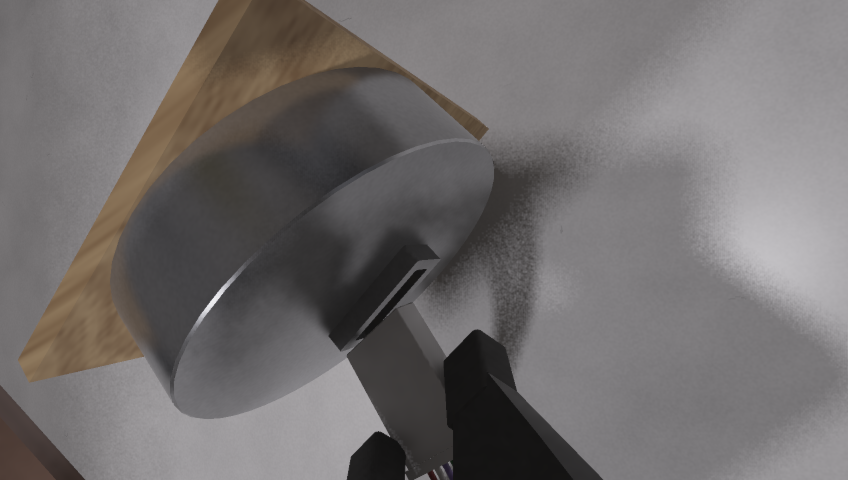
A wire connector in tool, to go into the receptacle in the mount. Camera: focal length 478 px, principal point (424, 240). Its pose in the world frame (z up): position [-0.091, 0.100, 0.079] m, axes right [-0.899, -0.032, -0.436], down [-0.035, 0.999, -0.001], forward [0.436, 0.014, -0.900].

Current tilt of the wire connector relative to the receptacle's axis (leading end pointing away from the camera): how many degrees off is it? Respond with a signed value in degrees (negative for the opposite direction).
-3
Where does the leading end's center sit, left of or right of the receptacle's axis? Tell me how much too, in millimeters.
Left, 5.2 mm
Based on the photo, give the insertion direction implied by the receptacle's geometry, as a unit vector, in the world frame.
[0.75, -0.66, 0.00]
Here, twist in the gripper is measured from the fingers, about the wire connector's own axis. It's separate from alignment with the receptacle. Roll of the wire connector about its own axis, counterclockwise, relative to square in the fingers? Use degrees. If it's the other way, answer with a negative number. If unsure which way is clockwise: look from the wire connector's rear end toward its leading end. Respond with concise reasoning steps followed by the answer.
Across its leading end, its midline runs from (368, 333) to (386, 326)
Square in the fingers, that would run from (370, 331) to (384, 327)
So it's rolled about 17° counterclockwise
Final answer: 17
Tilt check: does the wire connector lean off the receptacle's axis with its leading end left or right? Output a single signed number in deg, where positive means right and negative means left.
10
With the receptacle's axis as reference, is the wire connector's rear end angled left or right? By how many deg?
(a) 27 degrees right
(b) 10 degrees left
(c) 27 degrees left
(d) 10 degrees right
b
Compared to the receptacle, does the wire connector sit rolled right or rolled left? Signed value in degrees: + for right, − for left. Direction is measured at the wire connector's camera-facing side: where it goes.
-17
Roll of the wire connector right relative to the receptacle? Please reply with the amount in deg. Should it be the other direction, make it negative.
-17
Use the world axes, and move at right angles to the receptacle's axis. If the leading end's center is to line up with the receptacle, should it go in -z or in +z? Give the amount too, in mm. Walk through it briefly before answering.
Move right ≈ 5.2 mm, along [-0.58, -0.66, -0.48]
Move away from the camera ≈ 1.0 mm, along [0.31, 0.36, -0.88]
z: 5.2 × -0.48 + 1.0 × -0.88 = -3.4 mm
Final answer: -z, 3.4 mm
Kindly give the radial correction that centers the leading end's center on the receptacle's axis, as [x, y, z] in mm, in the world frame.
[-2.7, -3.1, -3.4]
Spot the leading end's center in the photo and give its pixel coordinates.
(377, 329)
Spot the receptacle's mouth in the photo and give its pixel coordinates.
(390, 305)
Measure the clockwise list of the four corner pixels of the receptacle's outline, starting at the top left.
(416, 270), (427, 268), (368, 336), (354, 341)
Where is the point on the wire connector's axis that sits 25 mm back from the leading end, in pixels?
(443, 444)
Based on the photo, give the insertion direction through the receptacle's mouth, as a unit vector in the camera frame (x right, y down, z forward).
[-0.65, -0.69, 0.32]
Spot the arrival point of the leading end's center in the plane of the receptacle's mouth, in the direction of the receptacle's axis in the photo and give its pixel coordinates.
(370, 321)
